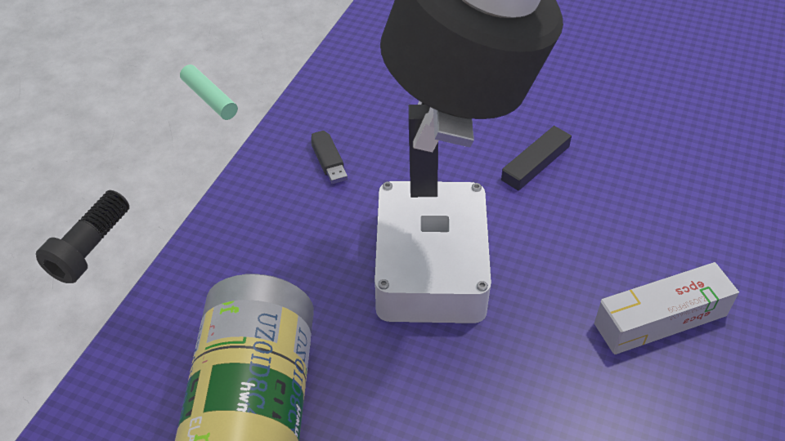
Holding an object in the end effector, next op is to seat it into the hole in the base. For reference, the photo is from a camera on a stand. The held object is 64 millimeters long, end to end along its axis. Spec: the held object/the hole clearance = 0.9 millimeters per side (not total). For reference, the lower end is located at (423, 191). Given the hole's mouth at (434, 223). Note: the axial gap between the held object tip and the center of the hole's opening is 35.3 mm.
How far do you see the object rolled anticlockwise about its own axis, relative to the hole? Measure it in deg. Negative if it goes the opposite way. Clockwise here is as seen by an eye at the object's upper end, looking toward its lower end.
1
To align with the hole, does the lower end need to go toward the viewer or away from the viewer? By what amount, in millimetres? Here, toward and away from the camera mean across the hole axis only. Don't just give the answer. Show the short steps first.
Lower end at (423, 191), hole at (434, 223)
Gap along the axis ≈ 35.3 mm
Pushed straight in, it lands at (422, 228)
Its miss has a component of 5.7 px toward the viewer
Scale that way ≈ 1.18 px/mm
Offset = 5.7 / 1.18 = 4.8 mm
Answer: 4.8 mm away
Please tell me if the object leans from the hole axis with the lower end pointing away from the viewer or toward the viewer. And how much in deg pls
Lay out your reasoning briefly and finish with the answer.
If it were straight, the object would be seen about 43° from end-on
It's seen about 45° from end-on
Its upper end leans 45 - 43 = 2° away from the viewer, so its lower end points toward the viewer
Answer: 2 deg toward
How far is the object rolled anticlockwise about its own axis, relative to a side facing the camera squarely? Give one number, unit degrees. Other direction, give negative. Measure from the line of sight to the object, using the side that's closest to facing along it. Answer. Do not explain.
1
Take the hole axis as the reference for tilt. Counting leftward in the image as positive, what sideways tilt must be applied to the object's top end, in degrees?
-2°
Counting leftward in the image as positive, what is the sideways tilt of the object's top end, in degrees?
2°
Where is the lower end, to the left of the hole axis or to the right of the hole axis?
Left
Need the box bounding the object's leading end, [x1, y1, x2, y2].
[411, 184, 436, 197]
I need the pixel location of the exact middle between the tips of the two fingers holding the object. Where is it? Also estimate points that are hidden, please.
(422, 133)
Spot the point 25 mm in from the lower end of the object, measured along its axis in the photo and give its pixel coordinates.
(423, 161)
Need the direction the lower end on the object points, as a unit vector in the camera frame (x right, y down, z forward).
[0.03, 0.68, 0.74]
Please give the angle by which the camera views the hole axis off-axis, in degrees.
41
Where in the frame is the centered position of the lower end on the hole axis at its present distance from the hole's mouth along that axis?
(436, 186)
